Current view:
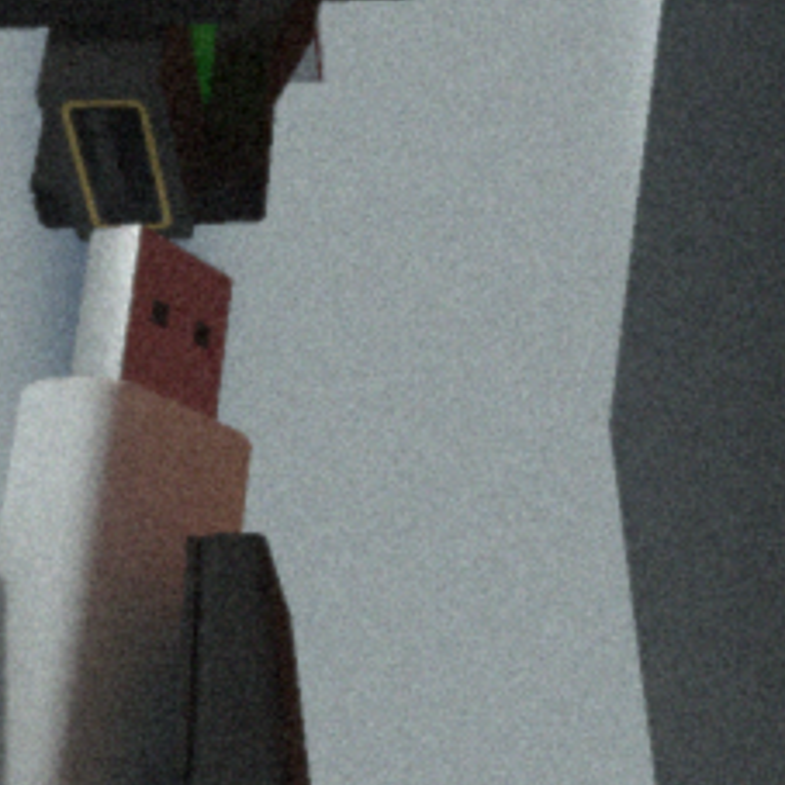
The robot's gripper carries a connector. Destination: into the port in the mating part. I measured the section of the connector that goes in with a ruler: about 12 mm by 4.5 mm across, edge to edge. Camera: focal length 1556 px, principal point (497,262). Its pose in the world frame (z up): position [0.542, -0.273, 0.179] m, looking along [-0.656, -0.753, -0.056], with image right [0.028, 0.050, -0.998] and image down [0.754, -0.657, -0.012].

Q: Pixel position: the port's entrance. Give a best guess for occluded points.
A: (118,167)
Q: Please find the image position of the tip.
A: (165,253)
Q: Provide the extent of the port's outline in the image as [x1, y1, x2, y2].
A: [66, 104, 165, 225]
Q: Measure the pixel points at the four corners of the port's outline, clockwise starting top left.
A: (66,106), (138,104), (165,223), (99,225)
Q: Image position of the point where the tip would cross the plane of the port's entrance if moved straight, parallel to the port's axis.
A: (171,201)
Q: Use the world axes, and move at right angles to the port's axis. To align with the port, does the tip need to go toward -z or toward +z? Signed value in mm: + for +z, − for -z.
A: 3.5
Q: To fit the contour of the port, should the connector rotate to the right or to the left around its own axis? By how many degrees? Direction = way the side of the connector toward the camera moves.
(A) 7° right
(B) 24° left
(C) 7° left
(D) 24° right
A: D
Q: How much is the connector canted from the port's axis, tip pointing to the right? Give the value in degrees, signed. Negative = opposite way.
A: 0
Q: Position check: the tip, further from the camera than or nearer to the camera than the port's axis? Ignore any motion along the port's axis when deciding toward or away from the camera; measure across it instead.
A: Further
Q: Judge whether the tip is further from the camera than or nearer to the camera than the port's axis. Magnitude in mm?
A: Further, 2.9 mm
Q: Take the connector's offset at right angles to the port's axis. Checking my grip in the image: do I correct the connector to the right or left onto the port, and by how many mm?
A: Left, 4.2 mm
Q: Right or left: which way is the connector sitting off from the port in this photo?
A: right
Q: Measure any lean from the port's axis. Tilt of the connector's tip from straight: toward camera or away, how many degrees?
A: Toward, 22°
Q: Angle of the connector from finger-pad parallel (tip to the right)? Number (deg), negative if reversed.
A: 6
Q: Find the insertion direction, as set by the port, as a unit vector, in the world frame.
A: [-1.00, 0.00, 0.02]
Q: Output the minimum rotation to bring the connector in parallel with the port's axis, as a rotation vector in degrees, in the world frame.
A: [0, 5, 21]
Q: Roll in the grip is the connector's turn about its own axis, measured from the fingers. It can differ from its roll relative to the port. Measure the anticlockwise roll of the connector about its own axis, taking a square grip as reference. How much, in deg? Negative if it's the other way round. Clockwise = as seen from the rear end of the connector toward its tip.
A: 25
